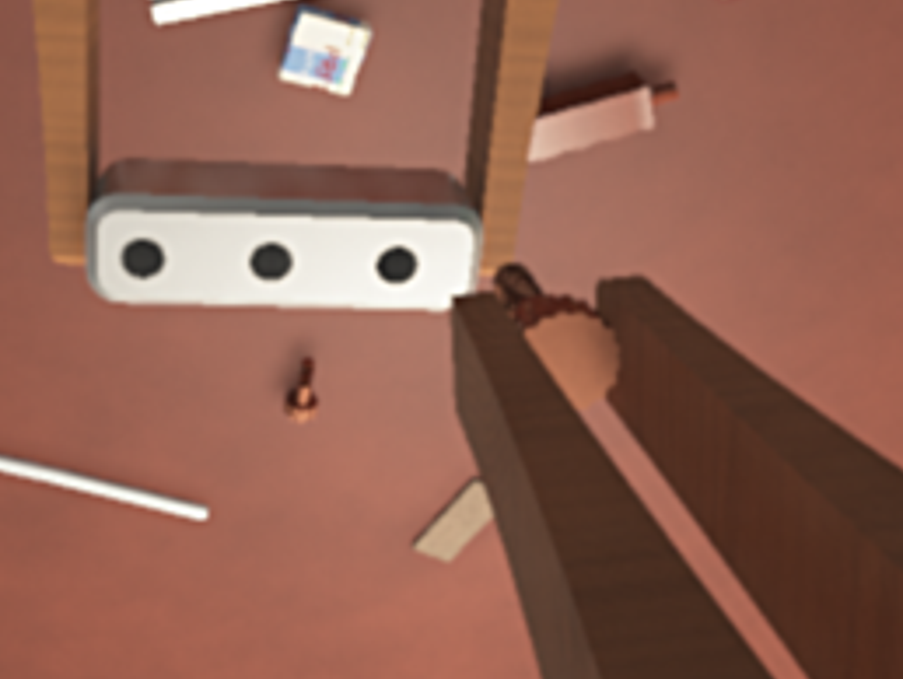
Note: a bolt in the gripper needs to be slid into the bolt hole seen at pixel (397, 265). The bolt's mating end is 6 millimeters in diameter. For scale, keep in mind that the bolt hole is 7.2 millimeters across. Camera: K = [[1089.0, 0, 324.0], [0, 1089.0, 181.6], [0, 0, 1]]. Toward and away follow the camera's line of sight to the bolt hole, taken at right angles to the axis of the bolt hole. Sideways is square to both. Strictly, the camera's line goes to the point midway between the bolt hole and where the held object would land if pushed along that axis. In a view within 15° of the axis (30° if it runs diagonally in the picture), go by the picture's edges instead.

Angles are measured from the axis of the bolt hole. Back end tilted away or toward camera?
toward

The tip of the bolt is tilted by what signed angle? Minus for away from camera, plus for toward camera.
-3°

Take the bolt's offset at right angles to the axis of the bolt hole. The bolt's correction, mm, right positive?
-15.3 mm

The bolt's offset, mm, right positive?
15.3 mm

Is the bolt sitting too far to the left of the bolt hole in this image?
No

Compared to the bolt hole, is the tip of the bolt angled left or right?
Left.
